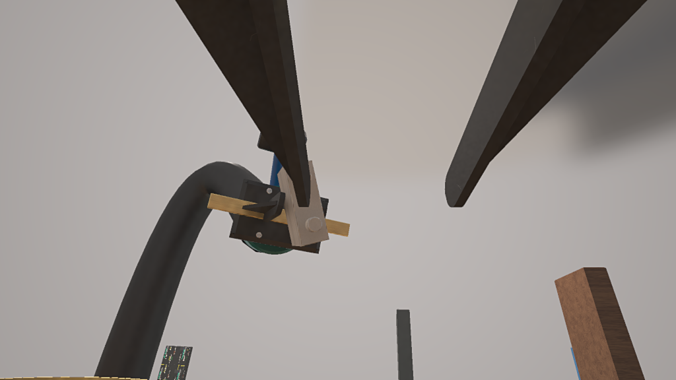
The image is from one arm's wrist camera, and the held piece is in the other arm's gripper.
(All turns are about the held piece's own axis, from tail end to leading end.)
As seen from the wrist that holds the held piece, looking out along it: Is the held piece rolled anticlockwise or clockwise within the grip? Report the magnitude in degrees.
24 degrees clockwise

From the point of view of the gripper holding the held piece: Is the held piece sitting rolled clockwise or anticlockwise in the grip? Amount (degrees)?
24 degrees clockwise
